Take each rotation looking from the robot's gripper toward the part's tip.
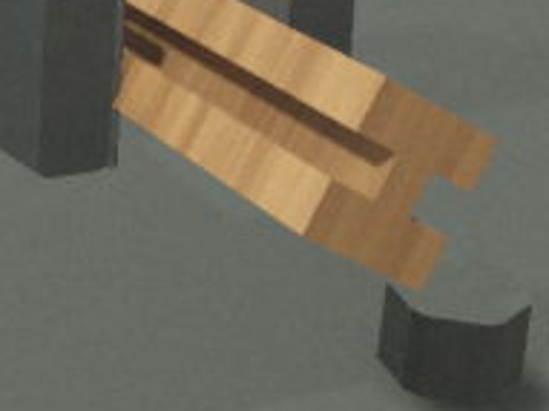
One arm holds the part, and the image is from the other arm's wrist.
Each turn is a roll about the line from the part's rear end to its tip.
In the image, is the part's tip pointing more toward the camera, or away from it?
Toward
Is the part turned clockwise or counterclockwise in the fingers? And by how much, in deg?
30° counterclockwise
